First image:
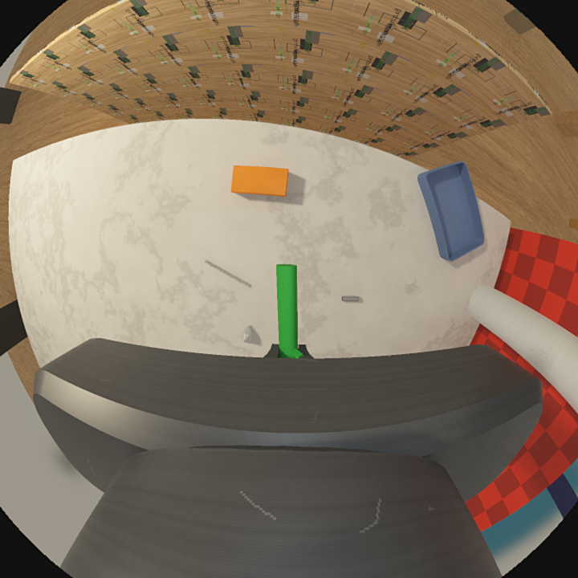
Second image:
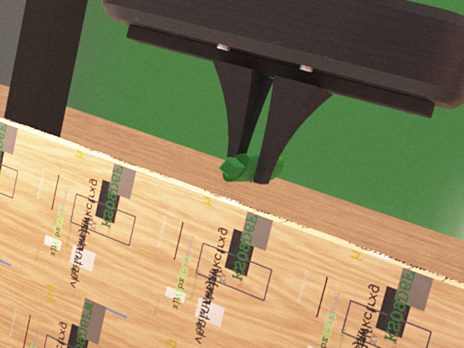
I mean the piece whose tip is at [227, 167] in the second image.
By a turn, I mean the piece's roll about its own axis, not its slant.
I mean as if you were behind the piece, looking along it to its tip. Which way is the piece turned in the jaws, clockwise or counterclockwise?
Counterclockwise
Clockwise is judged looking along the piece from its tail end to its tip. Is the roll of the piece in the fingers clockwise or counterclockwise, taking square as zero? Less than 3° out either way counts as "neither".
Counterclockwise
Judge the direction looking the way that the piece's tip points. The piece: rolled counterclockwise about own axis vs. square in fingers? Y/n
Yes
